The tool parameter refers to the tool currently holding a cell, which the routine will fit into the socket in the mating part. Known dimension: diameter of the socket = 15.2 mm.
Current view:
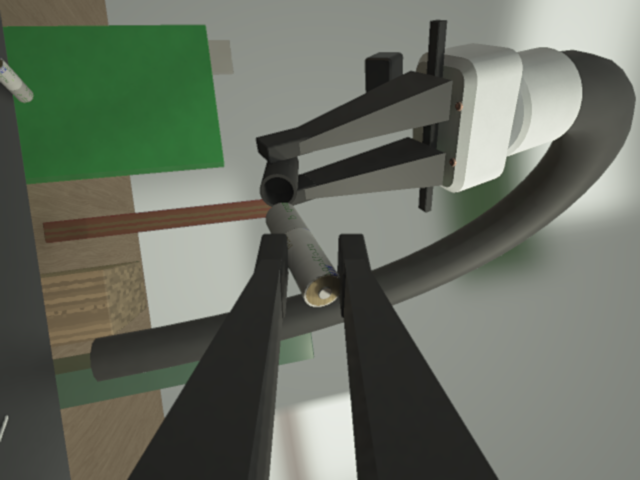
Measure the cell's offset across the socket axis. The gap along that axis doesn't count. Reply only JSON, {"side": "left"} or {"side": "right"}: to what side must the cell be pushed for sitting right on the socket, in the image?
{"side": "left"}

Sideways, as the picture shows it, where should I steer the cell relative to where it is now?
Further left

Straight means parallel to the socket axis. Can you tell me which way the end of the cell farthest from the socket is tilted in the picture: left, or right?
Right

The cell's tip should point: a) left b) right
b
